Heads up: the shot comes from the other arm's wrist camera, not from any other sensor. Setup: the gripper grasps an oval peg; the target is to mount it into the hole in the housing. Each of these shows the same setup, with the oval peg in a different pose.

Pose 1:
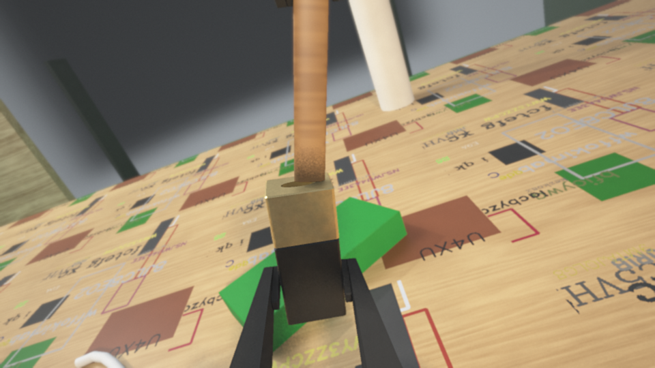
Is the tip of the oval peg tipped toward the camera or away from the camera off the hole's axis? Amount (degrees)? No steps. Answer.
toward, 5.6°
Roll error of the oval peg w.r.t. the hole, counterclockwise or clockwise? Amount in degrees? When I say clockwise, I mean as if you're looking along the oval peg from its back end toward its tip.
counterclockwise, 5.4°

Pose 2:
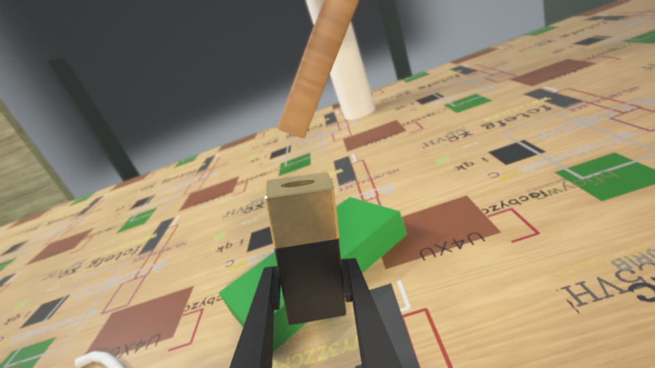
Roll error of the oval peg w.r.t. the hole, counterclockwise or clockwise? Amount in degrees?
0.0°

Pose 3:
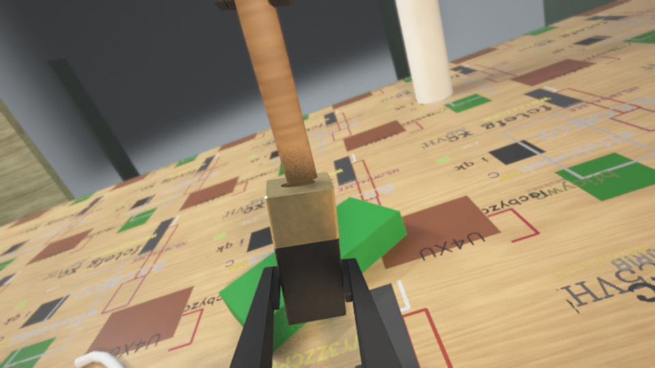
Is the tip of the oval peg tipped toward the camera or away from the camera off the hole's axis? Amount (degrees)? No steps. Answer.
away, 0.7°
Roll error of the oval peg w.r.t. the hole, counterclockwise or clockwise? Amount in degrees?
clockwise, 0.9°

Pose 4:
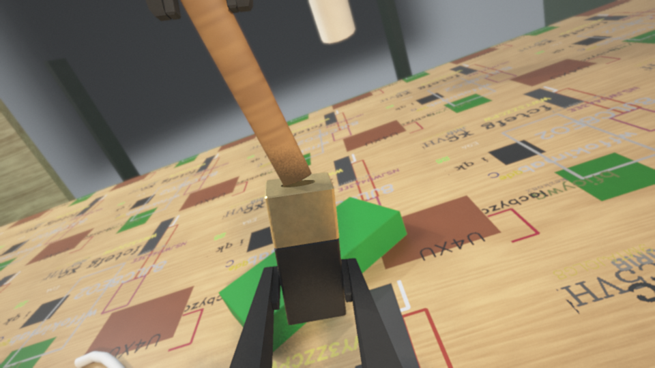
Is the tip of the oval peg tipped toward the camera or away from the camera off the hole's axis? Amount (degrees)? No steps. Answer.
away, 7.2°
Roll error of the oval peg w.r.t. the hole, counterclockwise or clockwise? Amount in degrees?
clockwise, 1.9°

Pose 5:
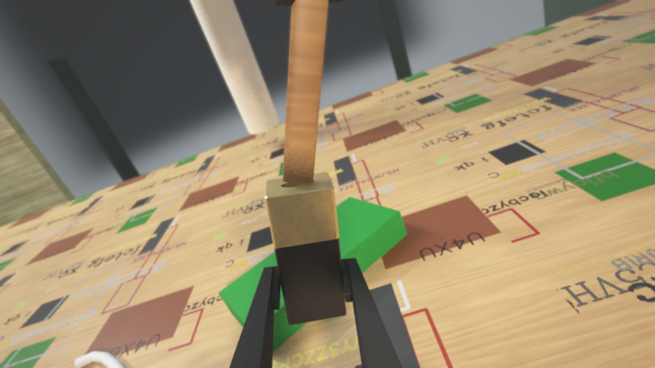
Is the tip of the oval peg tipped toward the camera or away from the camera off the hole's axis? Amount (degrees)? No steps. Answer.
toward, 0.7°
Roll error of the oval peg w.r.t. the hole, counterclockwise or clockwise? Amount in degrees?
counterclockwise, 8.3°

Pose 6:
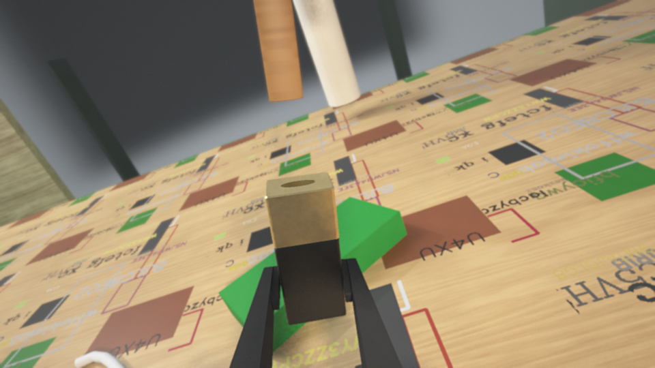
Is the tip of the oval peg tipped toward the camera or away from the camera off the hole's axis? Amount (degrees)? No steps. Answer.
0.0°
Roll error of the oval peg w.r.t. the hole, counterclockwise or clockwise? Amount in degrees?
0.0°

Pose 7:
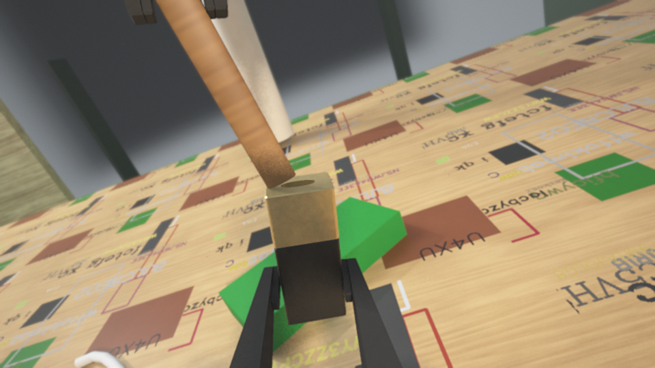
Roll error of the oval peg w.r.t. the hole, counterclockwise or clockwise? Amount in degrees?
counterclockwise, 1.3°

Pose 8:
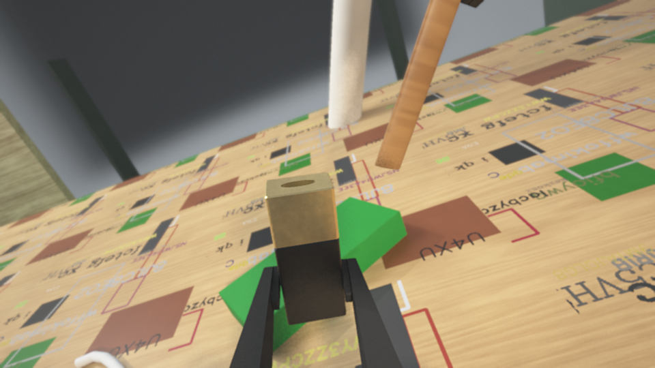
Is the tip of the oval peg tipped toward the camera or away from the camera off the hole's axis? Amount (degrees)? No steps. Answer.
toward, 3.7°
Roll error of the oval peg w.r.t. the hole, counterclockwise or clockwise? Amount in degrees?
counterclockwise, 16.7°
